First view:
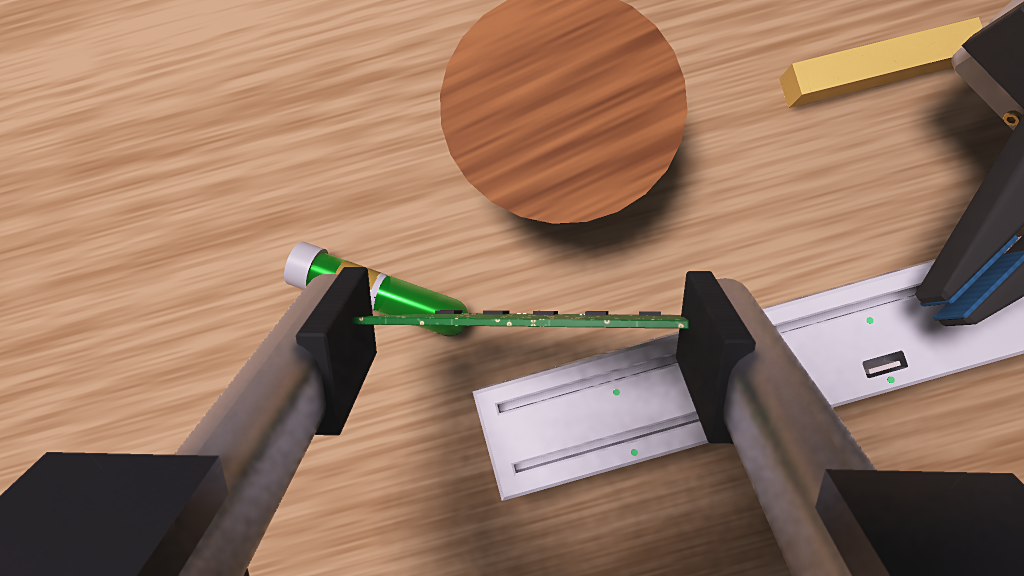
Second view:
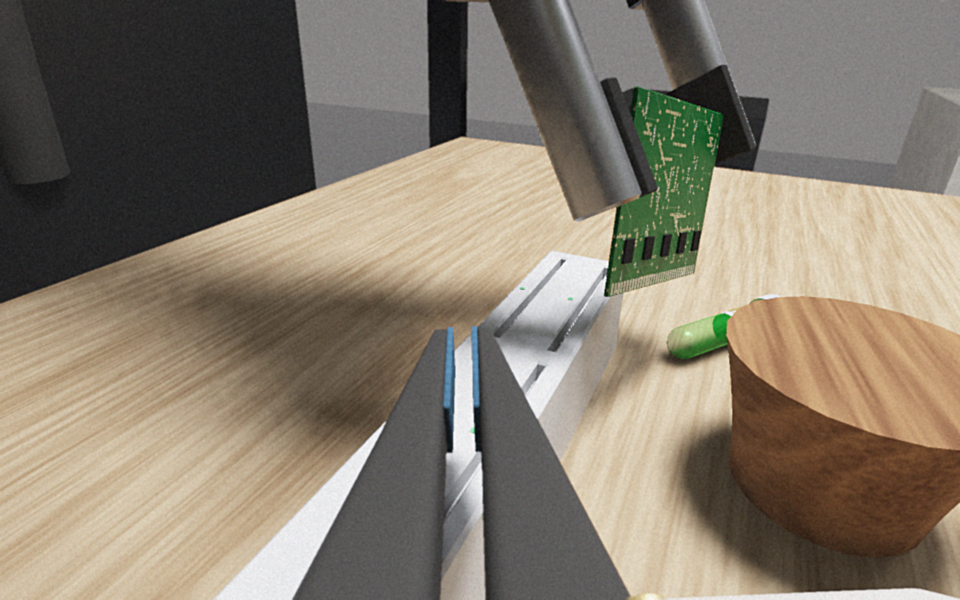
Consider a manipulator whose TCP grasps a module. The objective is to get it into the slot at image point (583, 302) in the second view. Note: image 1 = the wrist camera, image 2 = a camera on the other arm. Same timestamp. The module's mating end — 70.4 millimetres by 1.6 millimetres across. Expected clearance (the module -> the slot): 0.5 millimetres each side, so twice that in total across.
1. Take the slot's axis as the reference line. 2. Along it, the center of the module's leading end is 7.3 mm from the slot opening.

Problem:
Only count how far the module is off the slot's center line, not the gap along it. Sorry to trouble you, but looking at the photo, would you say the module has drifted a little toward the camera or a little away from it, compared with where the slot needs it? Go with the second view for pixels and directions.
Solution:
away
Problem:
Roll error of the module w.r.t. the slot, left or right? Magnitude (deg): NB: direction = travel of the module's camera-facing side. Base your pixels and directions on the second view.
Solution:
left, 16.6°
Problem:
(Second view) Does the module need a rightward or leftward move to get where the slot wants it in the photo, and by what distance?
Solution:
Leftward, 23.2 mm
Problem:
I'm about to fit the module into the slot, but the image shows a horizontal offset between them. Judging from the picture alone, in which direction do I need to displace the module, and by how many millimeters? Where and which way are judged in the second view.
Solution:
Left, 23.2 mm.
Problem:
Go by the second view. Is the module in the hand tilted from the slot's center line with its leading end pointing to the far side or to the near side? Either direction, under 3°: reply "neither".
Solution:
near side
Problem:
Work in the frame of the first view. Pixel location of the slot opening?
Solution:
(611, 376)
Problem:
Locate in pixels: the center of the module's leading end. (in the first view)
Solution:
(556, 316)
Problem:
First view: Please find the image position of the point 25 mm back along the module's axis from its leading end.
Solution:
(540, 318)
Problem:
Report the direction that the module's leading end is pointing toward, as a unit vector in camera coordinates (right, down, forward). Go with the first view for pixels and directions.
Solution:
[0.23, 0.02, 0.97]
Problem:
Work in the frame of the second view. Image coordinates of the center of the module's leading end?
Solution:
(654, 283)
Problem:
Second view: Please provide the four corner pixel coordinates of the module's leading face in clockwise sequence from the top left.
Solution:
(605, 295), (688, 273), (692, 274), (610, 297)
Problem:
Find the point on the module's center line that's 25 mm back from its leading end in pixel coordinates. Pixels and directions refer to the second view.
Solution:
(666, 212)
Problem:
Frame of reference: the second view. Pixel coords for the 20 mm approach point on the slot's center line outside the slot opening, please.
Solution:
(589, 249)
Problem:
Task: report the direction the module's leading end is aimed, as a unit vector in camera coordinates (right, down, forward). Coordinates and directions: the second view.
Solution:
[-0.09, 0.96, 0.25]
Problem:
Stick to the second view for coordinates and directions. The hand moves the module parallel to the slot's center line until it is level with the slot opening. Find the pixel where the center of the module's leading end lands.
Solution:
(651, 302)
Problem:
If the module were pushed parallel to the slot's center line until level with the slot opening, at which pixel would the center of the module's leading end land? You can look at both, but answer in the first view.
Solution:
(555, 318)
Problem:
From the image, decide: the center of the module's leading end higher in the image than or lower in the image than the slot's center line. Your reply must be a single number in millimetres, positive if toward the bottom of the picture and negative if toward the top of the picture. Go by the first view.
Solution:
-17.8
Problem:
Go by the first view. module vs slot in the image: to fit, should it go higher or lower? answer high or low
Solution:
low
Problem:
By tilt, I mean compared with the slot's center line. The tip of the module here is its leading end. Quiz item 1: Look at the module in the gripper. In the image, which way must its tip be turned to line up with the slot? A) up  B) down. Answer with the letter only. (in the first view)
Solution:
B
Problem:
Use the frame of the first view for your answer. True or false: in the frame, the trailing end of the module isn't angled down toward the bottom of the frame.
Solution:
False
